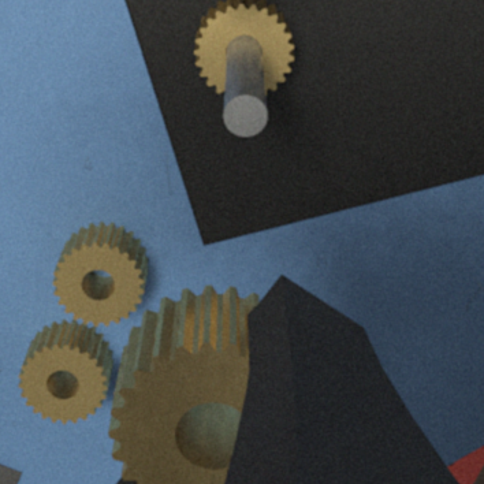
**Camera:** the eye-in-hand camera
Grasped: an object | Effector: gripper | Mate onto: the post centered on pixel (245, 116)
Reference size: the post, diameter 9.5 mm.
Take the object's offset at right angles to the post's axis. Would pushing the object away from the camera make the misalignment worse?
Yes
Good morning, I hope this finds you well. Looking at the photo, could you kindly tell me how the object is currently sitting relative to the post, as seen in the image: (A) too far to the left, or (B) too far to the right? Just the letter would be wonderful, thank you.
A
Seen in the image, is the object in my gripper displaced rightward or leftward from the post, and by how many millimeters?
Leftward, 4.6 mm
